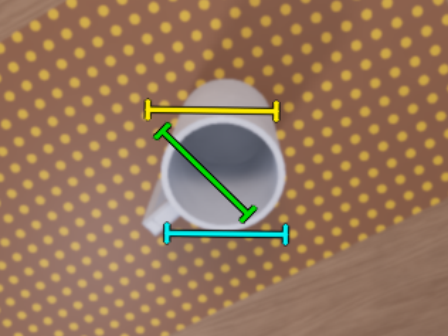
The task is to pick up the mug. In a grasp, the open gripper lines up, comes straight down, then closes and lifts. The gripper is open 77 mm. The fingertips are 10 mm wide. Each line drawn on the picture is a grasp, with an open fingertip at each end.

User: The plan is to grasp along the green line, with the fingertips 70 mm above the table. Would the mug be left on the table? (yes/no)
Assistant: no
